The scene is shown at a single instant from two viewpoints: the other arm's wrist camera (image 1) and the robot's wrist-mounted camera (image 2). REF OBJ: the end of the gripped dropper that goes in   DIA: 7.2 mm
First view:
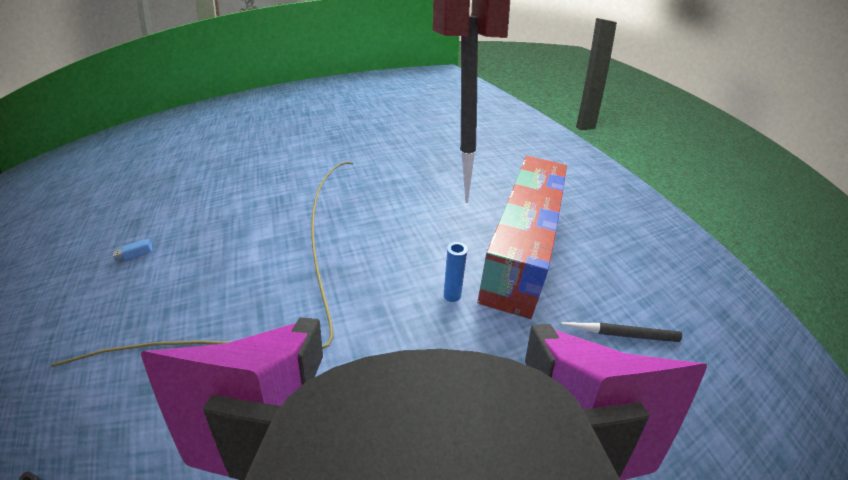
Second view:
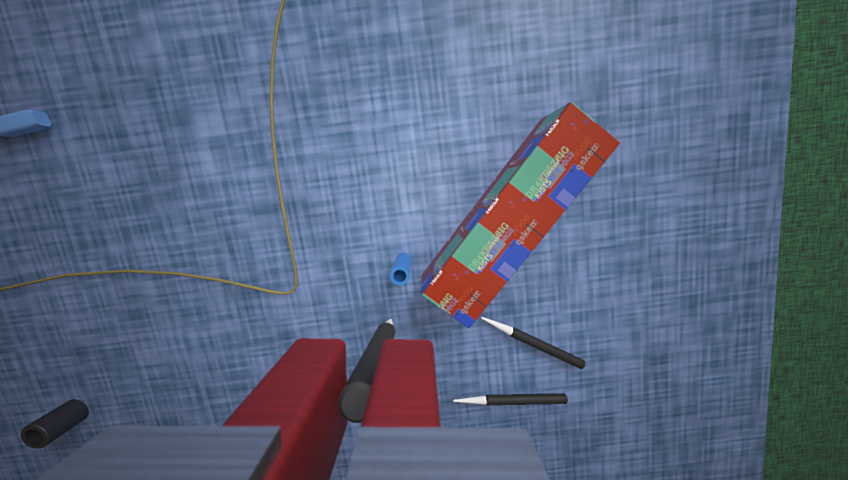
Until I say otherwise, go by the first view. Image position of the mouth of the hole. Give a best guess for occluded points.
(457, 248)

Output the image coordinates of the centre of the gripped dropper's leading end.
(466, 202)

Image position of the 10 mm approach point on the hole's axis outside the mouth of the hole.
(458, 236)

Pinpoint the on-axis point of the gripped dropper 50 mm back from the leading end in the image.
(468, 112)

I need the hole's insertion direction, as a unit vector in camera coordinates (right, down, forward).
[-0.02, 0.77, 0.64]

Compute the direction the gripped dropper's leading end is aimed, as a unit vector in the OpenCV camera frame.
[0.01, 0.91, 0.42]

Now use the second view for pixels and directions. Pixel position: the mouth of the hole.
(399, 275)

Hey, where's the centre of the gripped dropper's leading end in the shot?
(390, 320)

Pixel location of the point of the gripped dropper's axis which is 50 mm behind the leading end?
(381, 343)

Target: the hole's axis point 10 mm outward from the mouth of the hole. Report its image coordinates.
(398, 280)

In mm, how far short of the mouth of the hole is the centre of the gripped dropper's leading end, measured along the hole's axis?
44.2 mm

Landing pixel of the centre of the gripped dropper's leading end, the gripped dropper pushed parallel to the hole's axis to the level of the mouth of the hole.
(396, 292)

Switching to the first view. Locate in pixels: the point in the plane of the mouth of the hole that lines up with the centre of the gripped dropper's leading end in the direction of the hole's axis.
(460, 260)

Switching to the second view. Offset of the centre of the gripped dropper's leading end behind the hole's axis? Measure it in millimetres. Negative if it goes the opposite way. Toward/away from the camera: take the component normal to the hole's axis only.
12.2

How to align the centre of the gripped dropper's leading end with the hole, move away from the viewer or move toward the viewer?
Toward

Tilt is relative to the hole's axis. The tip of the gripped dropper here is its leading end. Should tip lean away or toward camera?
toward

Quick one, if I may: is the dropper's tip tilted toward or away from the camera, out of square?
Away

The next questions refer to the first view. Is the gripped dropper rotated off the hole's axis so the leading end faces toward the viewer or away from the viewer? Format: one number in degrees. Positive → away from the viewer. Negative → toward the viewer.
-14
